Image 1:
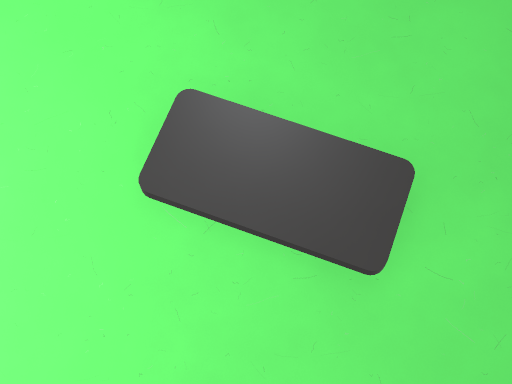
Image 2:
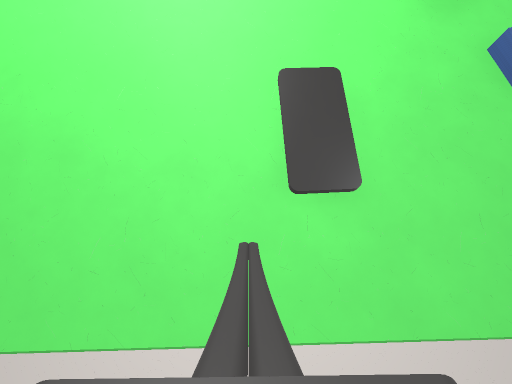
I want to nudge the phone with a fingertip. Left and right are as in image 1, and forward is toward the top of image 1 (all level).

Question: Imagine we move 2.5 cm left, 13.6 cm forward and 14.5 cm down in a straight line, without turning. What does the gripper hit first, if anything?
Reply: The table
